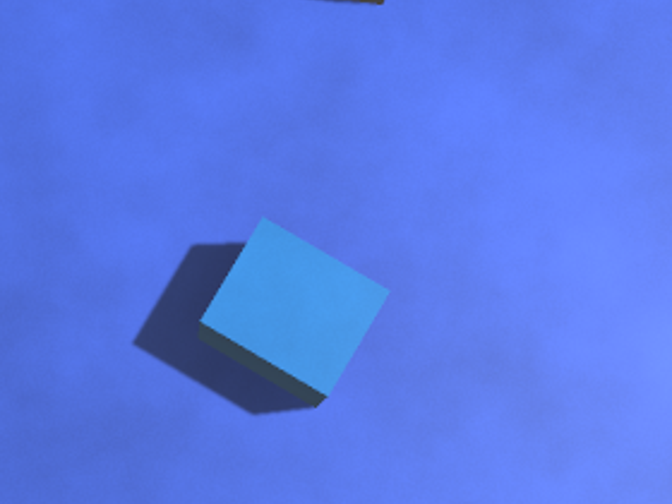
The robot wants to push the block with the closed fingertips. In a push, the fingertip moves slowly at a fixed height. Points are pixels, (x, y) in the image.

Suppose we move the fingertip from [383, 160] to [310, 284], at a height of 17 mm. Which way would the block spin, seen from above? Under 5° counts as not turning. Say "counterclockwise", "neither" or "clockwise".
neither
